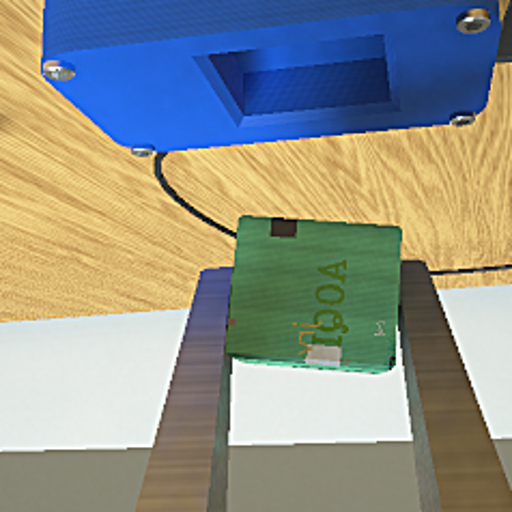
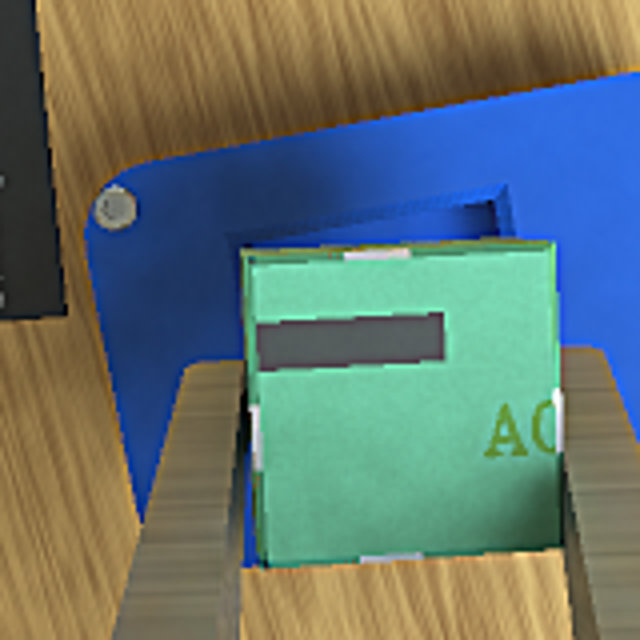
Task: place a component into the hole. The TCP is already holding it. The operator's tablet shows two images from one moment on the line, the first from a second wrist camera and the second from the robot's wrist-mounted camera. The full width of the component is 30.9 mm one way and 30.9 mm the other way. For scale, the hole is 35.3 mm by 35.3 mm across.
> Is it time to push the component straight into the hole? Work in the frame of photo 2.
No. Swing the component's rear end 7 degrees to the left and 3 degrees toward the bottom of the picture, pivoting on its leading end. Twist it 8 degrees anticlockwise, as seen from its rear end. Shift the component 2 mm to the right. Then push it straight in.
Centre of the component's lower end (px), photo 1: (319, 235)
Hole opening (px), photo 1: (305, 86)
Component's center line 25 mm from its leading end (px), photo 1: (311, 357)
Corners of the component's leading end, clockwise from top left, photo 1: (243, 215), (397, 225), (384, 252), (255, 243)
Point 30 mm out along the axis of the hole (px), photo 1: (311, 220)
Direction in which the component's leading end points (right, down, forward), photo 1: [0.08, -0.98, 0.20]
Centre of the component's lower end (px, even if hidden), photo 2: (378, 376)
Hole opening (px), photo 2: (390, 347)
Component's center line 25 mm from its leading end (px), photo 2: (405, 404)
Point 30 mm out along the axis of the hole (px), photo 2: (392, 381)
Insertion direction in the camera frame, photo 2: [0.04, -0.10, 0.99]
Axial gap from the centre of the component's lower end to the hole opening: 33 mm
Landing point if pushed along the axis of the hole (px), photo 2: (379, 340)
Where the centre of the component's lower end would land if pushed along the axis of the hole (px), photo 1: (313, 88)
